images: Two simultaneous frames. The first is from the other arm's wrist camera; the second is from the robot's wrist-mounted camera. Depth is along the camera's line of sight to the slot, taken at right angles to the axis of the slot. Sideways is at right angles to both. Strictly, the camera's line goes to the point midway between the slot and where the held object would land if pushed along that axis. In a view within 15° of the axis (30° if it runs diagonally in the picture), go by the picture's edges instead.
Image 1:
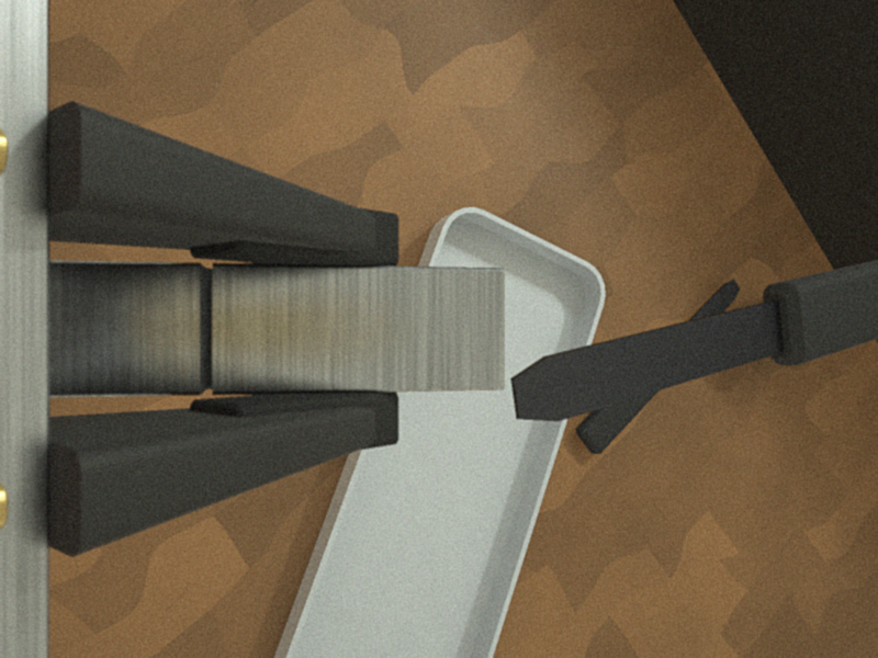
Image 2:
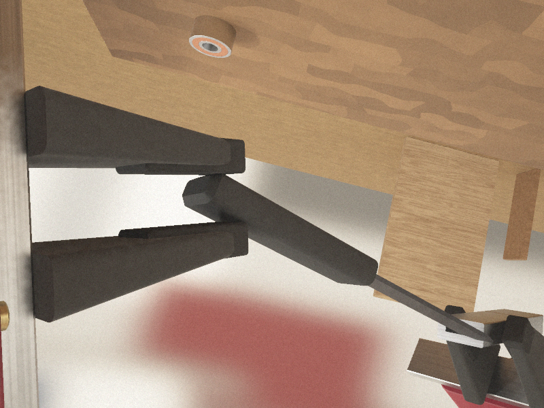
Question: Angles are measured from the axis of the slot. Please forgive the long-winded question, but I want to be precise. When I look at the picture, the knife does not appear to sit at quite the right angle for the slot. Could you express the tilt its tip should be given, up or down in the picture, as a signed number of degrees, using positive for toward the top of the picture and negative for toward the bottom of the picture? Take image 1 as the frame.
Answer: +11°
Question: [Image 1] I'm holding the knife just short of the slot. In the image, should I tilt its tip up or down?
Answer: Up
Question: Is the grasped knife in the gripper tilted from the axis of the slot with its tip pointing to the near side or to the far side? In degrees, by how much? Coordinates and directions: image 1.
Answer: 19° to the near side
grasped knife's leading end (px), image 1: (514, 398)
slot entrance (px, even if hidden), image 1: (495, 328)
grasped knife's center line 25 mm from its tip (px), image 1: (621, 369)
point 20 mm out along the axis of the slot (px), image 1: (607, 328)
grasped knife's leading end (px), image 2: (484, 340)
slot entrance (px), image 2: (459, 331)
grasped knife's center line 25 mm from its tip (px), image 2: (447, 320)
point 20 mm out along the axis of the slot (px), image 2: (436, 334)
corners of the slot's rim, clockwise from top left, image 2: (445, 325), (474, 330), (474, 337), (445, 331)
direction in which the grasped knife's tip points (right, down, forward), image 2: [0.76, 0.43, 0.48]
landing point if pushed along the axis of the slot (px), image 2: (487, 339)
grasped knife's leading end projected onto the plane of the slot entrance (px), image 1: (497, 399)
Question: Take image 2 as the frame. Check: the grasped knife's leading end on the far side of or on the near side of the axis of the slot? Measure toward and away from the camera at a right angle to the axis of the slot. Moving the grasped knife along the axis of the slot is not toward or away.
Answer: near side
